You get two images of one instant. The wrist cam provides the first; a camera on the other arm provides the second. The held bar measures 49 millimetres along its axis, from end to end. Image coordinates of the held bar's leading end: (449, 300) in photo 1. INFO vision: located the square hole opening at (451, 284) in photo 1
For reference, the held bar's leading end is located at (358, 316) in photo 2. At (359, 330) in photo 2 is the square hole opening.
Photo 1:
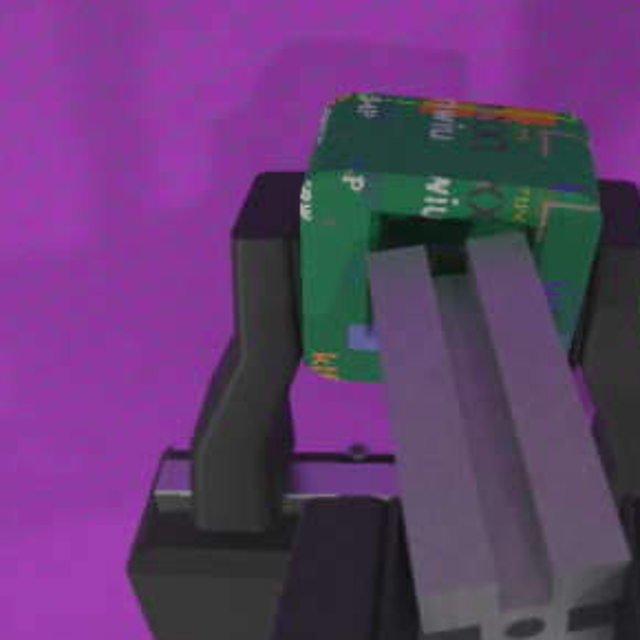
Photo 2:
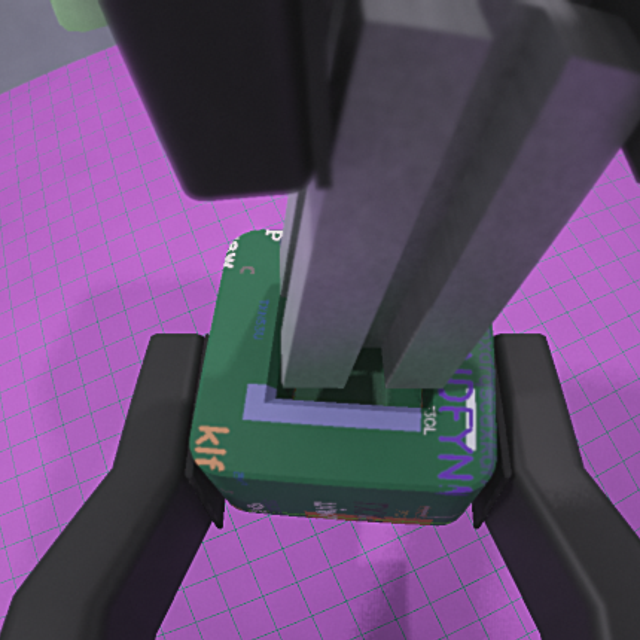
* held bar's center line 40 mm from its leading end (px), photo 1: (507, 553)
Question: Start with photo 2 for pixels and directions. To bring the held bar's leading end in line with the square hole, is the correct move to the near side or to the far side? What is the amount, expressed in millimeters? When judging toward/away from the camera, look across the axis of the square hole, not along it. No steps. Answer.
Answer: near side, 0.1 mm
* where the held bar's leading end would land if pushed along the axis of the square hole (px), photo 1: (450, 284)
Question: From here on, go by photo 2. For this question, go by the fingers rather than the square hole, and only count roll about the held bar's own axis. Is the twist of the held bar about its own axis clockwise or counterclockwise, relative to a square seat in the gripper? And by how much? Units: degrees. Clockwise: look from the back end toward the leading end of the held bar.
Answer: 0 degrees
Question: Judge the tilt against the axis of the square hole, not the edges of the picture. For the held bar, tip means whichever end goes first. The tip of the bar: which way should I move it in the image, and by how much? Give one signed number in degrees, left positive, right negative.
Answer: -11°
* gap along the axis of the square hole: 3.4 mm
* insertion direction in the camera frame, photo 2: [0.01, 0.45, 0.89]
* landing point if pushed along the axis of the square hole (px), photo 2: (358, 329)
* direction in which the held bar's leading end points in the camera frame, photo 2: [-0.18, 0.44, 0.88]
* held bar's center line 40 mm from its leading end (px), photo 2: (455, 64)
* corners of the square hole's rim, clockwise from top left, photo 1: (378, 218), (537, 233), (515, 344), (373, 332)
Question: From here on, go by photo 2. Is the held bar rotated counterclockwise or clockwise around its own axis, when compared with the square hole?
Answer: counterclockwise
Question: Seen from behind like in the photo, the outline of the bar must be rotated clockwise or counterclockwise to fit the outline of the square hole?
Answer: clockwise
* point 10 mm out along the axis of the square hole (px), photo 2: (359, 289)
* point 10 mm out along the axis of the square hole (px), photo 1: (448, 335)
